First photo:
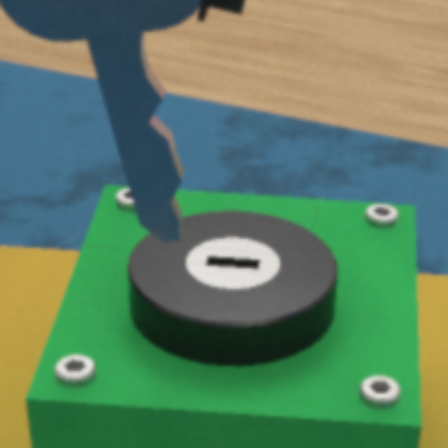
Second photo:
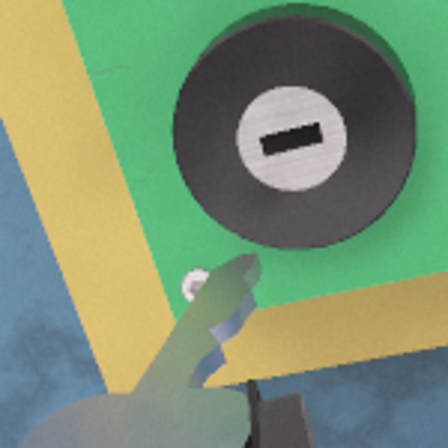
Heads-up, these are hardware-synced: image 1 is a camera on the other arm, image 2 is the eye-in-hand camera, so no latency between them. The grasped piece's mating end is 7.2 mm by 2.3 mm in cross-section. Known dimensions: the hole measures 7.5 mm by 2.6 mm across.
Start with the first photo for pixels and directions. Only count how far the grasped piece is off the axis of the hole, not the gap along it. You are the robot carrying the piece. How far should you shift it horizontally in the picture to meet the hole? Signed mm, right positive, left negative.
+8 mm
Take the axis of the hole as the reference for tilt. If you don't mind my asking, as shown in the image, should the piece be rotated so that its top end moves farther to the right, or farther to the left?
Its top end should move 11.5° farther to the right.
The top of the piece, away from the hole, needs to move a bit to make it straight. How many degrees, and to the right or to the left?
11.5° to the right
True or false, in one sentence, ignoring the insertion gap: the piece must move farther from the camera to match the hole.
True, it must move farther from the camera.
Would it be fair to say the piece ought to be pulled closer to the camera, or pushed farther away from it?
pushed
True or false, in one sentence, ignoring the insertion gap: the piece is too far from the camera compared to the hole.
False, it is not too far from the camera.
